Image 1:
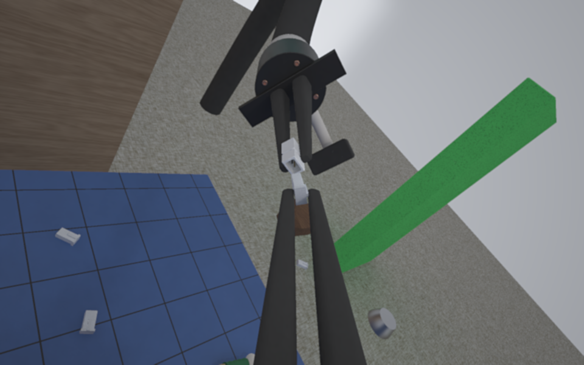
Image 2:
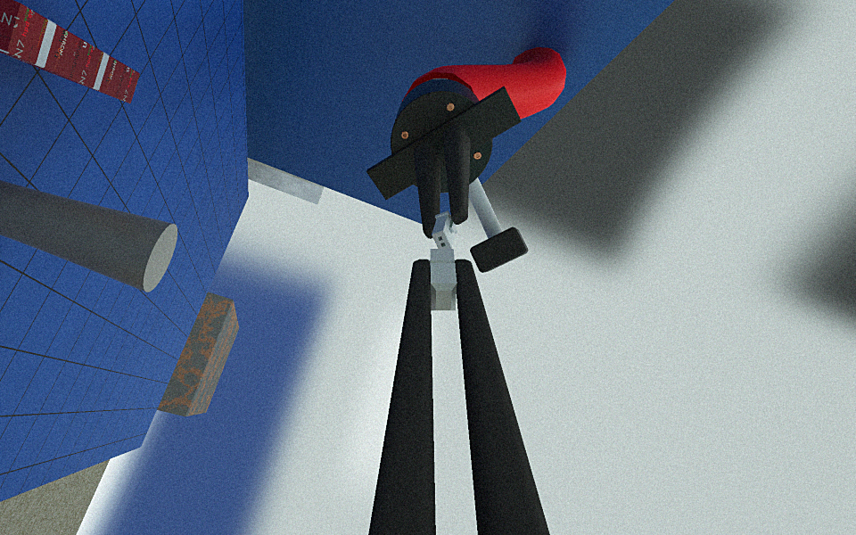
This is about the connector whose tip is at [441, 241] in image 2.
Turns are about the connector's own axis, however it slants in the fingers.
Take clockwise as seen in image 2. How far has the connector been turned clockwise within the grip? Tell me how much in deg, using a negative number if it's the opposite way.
+7
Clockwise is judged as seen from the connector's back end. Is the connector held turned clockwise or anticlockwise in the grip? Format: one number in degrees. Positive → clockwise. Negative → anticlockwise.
-7
